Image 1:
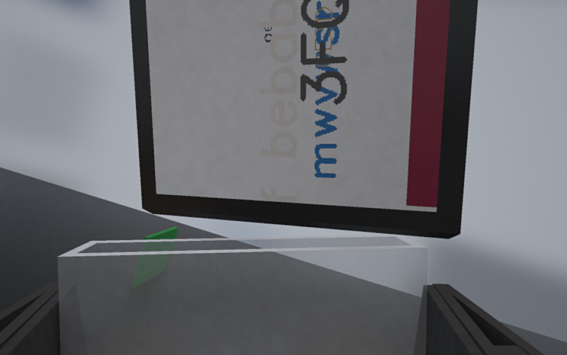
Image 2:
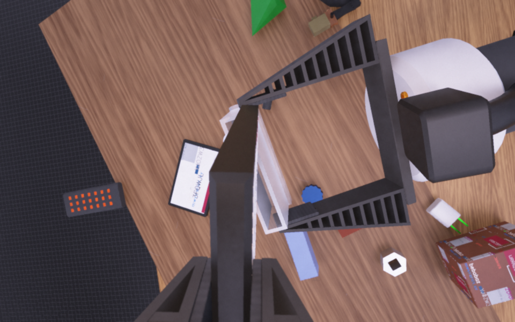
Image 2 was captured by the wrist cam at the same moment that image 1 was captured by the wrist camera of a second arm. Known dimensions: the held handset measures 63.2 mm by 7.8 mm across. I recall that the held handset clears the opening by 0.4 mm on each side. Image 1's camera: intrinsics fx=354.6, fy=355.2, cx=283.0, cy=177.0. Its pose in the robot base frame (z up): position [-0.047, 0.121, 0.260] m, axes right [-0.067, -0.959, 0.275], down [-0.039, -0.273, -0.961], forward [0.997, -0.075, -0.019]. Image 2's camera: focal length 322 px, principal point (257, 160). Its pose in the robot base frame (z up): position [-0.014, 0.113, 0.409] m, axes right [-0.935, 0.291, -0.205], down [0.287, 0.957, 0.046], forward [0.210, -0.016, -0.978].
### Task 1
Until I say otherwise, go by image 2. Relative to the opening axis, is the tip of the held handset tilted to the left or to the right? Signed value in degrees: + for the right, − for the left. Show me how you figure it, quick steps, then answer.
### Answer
Tip at (249, 167)
50 mm back along its center line: (244, 209)
If it were straight, that would be at (230, 213)
The difference has a component of 11.9 px to the right
At about 2.77 px/mm, that's 11.9 / 2.77 = 4.3 mm
Its back end leans asin(4.3 / 50) = 5° that way, so its tip points to the left
Answer: -5
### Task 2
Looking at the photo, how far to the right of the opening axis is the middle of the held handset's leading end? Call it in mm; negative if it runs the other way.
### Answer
-4.4
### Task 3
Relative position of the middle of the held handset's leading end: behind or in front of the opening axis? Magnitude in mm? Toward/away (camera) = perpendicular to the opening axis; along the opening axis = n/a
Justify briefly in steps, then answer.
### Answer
Image 2: tip at (249, 167), opening at (254, 176)
Image 1: tip at (285, 221), opening at (250, 244)
Let g be the gap along the axis, d the offset away from image 2's camera, and s the offset to the right in image 2
s ≈ -4.4 mm
In image 2 it looks -3.7 mm out along the axis: 0.38 g + 0.92 d + 0.03 s = -3.7
In image 1 it looks 4.3 mm out along the axis: 0.98 g + 0.15 d - 0.17 s = 4.3
Solving: g = 4.5 mm, d = -5.7 mm
Answer: In front, 5.7 mm
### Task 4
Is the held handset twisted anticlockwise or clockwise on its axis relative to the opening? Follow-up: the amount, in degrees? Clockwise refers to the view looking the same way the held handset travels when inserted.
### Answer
Clockwise, 21 deg
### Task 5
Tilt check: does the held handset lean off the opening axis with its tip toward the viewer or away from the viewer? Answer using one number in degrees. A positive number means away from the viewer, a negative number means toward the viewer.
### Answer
4
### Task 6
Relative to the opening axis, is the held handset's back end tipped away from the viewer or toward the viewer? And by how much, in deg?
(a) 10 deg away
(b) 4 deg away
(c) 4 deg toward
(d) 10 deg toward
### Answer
c
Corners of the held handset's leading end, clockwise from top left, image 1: (152, 214), (165, 209), (444, 231), (448, 239)
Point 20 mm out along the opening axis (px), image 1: (249, 145)
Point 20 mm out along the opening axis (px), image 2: (249, 192)
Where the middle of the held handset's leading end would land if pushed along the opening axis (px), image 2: (250, 164)
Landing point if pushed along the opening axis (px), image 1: (285, 243)
